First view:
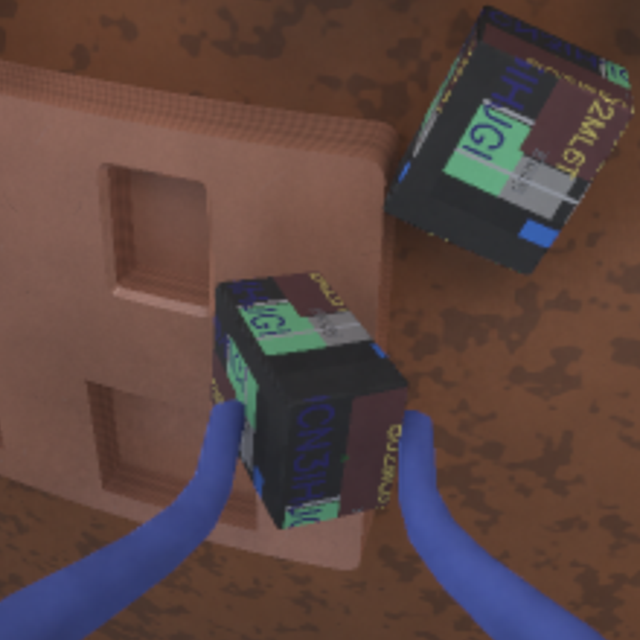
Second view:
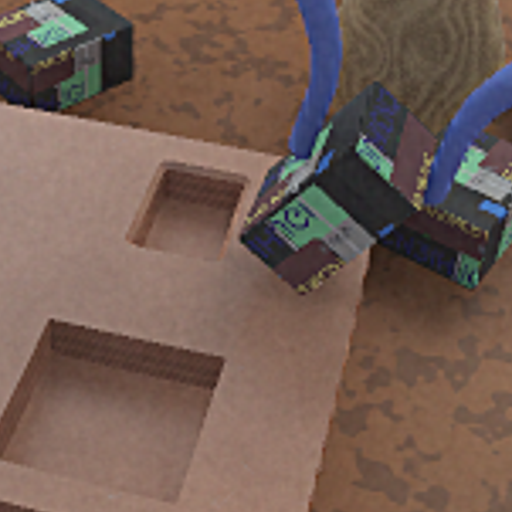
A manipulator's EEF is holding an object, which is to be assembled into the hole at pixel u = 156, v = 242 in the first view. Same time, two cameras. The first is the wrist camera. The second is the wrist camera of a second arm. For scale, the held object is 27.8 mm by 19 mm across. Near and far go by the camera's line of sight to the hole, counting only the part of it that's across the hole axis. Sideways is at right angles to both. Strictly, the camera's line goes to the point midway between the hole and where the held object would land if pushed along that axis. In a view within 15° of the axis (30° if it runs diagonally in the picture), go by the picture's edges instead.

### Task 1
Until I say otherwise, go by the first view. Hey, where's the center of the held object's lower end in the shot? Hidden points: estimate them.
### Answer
(264, 338)
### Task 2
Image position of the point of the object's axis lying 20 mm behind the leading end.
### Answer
(305, 403)
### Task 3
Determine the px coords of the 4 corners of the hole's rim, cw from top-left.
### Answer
(103, 168), (203, 188), (207, 312), (113, 290)
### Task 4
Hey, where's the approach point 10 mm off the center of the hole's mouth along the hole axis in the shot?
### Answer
(133, 269)
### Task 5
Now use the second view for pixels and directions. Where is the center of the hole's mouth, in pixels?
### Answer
(190, 208)
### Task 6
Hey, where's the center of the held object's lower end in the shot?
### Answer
(284, 231)
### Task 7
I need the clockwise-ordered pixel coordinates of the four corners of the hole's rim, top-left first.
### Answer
(165, 163), (245, 179), (216, 258), (130, 240)
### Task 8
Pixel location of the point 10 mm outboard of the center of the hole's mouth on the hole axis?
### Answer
(191, 175)
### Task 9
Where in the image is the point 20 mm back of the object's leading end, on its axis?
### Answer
(347, 181)
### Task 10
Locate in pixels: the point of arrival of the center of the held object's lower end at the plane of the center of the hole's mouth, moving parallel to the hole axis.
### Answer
(281, 260)
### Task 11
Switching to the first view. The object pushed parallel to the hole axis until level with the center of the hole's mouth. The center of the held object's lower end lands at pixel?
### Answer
(277, 312)
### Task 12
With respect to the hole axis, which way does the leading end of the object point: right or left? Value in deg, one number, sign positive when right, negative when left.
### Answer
-30.5
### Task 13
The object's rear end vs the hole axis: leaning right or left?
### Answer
Right
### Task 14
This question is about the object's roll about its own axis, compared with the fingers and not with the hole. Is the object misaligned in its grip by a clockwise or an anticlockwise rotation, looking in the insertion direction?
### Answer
Clockwise
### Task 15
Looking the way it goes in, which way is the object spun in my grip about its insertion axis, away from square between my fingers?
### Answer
Clockwise
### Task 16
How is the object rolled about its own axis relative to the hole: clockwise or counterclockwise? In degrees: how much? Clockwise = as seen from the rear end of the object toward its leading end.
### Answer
3.8° clockwise
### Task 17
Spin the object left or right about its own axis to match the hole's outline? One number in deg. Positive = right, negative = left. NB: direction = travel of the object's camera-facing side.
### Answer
-3.8
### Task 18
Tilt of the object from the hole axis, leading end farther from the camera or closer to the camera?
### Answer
Farther
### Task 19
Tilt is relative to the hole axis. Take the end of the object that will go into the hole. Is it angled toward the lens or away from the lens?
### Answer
Away from the lens
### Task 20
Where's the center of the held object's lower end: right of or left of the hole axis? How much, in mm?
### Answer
26.1 mm right
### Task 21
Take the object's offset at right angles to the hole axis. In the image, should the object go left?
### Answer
Yes
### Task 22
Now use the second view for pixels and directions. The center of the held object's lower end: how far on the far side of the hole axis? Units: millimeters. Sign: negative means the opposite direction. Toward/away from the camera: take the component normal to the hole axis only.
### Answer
-14.9
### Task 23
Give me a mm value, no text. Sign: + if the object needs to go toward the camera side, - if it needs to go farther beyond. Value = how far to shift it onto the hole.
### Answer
-14.9
